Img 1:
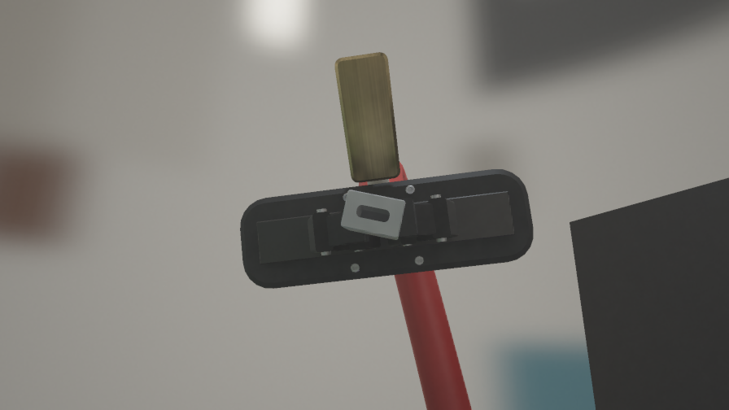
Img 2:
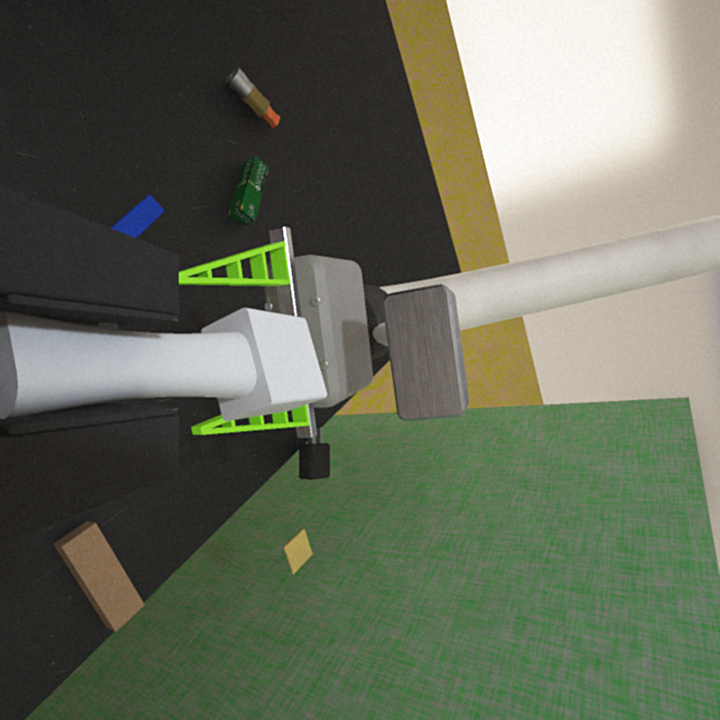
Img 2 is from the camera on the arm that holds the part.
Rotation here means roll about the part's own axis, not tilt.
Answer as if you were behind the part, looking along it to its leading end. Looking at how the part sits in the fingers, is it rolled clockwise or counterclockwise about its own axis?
Counterclockwise
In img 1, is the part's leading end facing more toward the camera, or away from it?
Toward
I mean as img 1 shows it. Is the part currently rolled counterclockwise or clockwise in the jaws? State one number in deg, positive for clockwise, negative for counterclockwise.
+19
